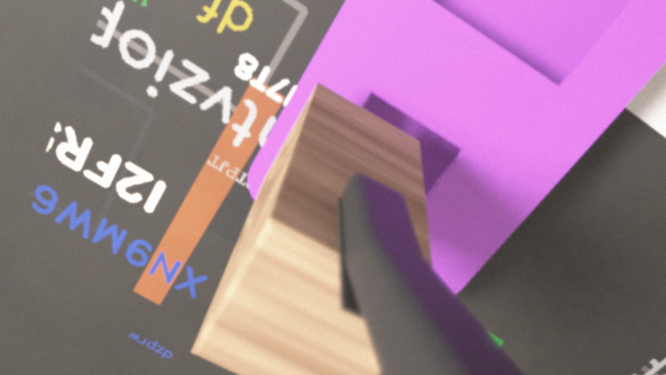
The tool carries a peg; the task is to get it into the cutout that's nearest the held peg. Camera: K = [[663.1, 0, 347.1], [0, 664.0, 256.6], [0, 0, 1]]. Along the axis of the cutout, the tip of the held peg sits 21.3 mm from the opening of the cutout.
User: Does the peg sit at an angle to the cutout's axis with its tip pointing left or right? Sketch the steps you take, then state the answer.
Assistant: Tip at (340, 158)
50 mm back along its center line: (327, 228)
If it were straight, that would be at (316, 235)
The difference has a component of 9.6 px right
At about 3.81 px/mm, that's 9.6 / 3.81 = 2.5 mm
Its tail end leans asin(2.5 / 50) = 3° that way, so its tip points left
=> left
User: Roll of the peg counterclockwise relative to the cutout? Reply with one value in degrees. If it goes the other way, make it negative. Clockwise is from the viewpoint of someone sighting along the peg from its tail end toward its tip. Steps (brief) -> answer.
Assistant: Across its tip, its midline runs from (294, 131) to (385, 183)
Matched to the cutout, that would run from (294, 130) to (385, 184)
So it's rolled about 1° counterclockwise
=> 1
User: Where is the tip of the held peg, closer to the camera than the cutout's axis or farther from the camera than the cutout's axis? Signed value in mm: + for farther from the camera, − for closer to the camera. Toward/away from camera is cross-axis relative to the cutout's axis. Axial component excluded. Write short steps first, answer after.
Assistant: Tip at (340, 158), cutout at (388, 164)
Gap along the axis ≈ 21.3 mm
Pushed straight in, it lands at (348, 133)
Its miss has a component of 21.0 px closer to the camera
Scale that way ≈ 2.6 px/mm
Offset = 21.0 / 2.6 = 8.1 mm
=> -8.1
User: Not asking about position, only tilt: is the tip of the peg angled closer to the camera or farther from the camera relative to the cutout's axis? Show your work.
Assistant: Tip at (340, 158)
50 mm back along its center line: (327, 228)
If it were straight, that would be at (316, 235)
The difference has a component of 8.9 px closer to the camera
At about 3.26 px/mm, that's 8.9 / 3.26 = 2.7 mm
Its tail end leans asin(2.7 / 50) = 3° that way, so its tip points farther from the camera
=> farther
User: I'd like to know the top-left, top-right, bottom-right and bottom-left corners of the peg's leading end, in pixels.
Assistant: (319, 85), (413, 141), (359, 223), (270, 174)
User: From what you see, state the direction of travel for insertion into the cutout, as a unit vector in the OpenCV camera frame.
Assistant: [0.12, -0.53, 0.84]
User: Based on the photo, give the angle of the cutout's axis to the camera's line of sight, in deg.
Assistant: 25
